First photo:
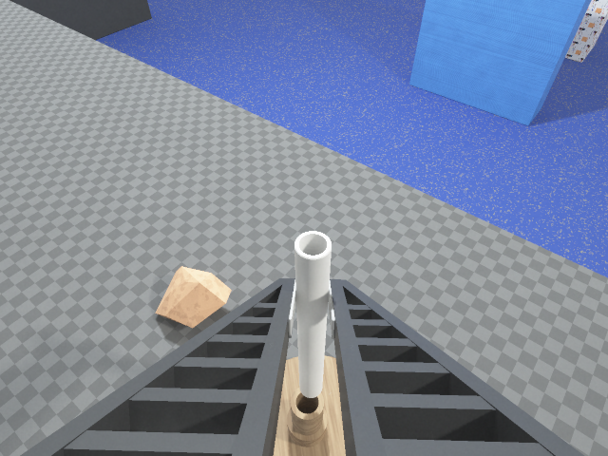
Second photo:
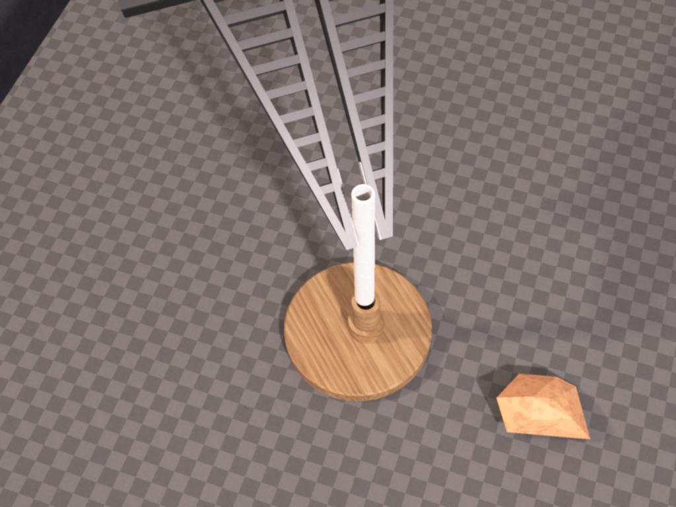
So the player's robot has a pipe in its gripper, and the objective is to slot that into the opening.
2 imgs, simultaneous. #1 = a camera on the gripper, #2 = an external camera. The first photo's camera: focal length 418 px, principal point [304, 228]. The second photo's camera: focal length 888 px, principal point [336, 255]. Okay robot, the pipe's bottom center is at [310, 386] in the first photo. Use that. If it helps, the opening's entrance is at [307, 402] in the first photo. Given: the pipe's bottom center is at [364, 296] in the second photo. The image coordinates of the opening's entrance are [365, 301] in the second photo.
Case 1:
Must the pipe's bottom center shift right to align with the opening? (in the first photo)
No
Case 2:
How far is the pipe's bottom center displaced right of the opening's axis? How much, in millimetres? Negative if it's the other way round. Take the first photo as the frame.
1.3
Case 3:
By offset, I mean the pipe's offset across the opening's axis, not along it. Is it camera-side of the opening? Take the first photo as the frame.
No.
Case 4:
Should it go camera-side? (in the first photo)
Yes.
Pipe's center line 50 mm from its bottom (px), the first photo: [311, 318]
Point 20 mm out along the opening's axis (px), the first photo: [307, 381]
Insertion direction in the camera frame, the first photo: [0.00, 0.68, 0.74]
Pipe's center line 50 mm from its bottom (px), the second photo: [363, 239]
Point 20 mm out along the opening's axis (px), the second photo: [365, 280]
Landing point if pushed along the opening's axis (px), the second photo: [364, 306]
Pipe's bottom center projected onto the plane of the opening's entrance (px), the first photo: [310, 396]
